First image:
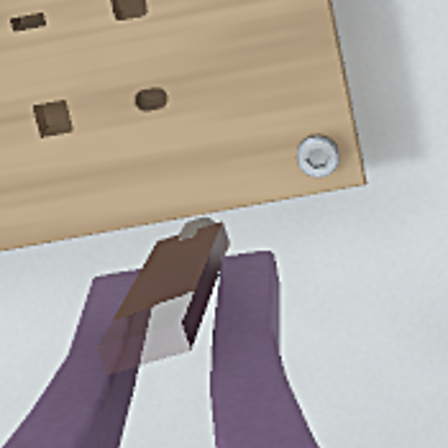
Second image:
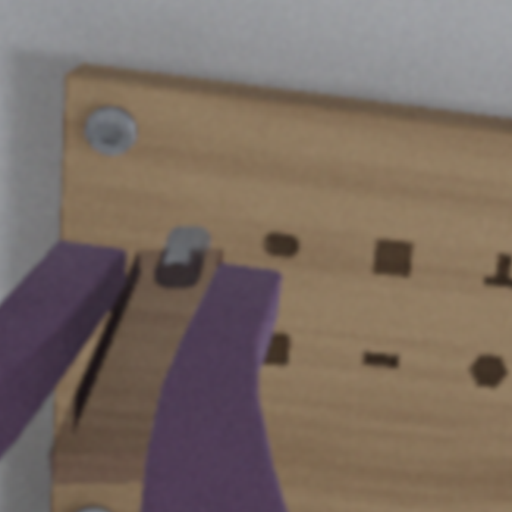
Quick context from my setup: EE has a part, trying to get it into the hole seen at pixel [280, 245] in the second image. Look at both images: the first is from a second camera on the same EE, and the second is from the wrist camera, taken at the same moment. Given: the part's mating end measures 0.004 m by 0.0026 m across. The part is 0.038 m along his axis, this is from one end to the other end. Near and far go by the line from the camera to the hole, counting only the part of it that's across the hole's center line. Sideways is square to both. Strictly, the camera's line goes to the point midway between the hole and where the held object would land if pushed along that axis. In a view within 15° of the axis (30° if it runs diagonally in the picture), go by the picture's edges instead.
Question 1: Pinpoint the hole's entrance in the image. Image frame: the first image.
(151, 99)

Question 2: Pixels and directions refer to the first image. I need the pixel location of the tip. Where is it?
(199, 229)

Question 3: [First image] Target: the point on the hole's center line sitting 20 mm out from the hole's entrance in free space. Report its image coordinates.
(134, 151)

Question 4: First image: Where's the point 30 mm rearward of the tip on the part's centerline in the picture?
(157, 319)

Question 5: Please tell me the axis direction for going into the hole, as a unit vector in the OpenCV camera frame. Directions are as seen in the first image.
[0.05, -0.26, 0.96]

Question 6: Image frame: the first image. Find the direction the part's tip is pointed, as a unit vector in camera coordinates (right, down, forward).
[0.11, -0.13, 0.99]

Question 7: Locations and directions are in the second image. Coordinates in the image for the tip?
(190, 237)

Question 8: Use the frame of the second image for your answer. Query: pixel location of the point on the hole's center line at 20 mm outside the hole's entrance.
(258, 302)

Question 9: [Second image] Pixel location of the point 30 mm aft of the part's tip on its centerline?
(127, 409)

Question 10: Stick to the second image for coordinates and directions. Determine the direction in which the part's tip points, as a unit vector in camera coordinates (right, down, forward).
[-0.09, -0.45, 0.89]

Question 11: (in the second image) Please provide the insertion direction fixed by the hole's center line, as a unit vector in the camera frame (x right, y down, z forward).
[-0.08, -0.32, 0.94]

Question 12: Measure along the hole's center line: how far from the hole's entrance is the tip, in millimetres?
26.5 mm

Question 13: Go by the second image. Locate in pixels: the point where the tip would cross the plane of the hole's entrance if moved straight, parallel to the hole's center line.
(231, 171)

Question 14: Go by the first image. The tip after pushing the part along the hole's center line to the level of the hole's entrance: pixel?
(212, 150)

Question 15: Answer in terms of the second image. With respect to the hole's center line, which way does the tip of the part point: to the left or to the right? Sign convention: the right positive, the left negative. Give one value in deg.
-4

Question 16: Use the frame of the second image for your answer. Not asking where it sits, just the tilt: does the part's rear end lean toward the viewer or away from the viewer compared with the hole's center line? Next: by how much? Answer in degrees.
away, 7°

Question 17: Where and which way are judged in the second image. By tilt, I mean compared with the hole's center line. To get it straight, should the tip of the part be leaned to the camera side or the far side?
Lean it 7° to the far side.

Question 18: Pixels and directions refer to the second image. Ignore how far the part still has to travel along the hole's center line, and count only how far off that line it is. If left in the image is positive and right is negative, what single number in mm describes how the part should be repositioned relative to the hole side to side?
-8.6 mm

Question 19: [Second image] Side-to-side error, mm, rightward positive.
-8.6 mm

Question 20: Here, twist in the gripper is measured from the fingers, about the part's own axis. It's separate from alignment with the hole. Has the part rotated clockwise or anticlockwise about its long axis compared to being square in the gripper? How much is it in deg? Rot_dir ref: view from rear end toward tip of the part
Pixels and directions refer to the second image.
anticlockwise, 9°

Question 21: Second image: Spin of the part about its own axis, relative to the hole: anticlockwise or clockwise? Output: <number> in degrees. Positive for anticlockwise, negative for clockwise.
7

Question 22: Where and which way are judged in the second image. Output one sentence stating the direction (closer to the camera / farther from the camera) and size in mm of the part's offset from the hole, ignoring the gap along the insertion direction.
The part is 5.6 mm closer to the camera.

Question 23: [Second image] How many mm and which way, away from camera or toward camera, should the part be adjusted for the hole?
5.6 mm away from the camera.
